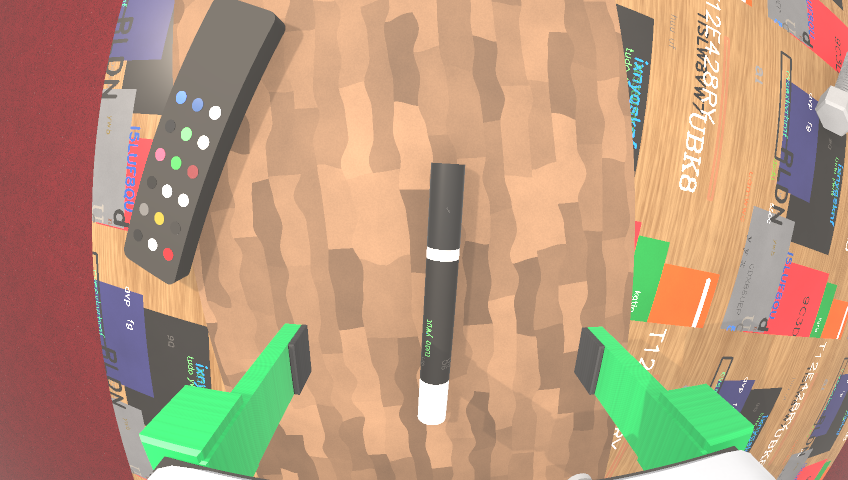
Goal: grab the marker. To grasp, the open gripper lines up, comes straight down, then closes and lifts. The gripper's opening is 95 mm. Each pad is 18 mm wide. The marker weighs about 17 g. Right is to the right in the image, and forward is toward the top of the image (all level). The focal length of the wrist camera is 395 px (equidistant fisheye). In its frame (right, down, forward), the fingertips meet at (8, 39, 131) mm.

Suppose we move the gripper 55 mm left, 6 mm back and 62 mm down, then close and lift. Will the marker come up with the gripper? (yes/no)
no
